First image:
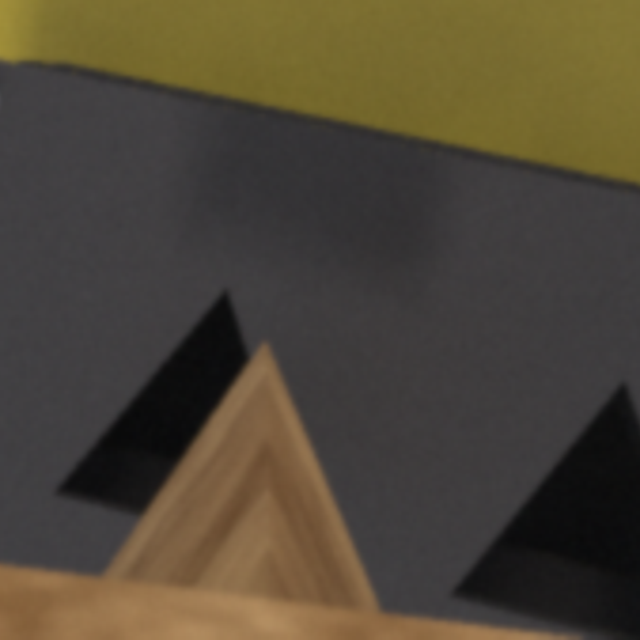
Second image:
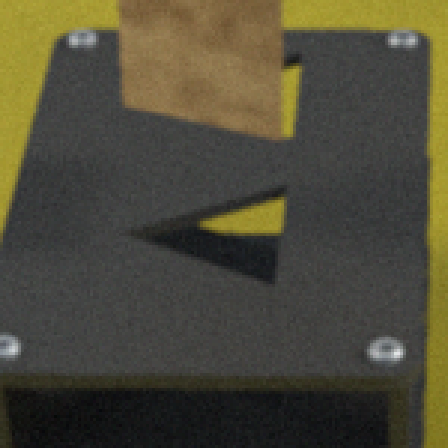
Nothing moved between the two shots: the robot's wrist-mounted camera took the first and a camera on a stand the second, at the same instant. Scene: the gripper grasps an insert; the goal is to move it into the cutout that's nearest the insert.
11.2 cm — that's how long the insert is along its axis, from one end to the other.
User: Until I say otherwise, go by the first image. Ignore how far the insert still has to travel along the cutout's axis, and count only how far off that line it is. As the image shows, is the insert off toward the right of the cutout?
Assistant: Yes
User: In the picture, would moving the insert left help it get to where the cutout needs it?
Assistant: Yes
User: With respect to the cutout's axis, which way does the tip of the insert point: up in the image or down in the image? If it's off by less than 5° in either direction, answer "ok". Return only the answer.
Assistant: ok
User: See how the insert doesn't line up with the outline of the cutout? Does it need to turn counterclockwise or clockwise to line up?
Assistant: clockwise
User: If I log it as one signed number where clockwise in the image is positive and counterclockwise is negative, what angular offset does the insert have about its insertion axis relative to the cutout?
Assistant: -5°
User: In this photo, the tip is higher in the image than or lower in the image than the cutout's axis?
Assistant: lower
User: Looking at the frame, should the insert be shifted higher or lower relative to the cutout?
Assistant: Higher
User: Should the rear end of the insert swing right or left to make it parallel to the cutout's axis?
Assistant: left
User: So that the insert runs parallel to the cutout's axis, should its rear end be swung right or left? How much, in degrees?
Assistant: left, 5°
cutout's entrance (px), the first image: (196, 445)
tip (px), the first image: (248, 515)
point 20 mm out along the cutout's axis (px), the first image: (171, 491)
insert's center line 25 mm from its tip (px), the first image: (246, 611)
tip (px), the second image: (228, 103)
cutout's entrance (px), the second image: (227, 233)
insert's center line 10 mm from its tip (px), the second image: (226, 44)
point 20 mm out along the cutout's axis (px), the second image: (220, 125)
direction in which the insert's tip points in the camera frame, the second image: [0.00, 0.79, 0.62]
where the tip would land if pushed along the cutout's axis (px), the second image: (234, 207)
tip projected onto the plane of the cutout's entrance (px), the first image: (264, 468)
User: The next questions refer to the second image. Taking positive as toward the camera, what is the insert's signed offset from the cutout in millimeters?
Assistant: -8.0 mm
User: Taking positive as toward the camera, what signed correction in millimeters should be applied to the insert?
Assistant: +8.0 mm
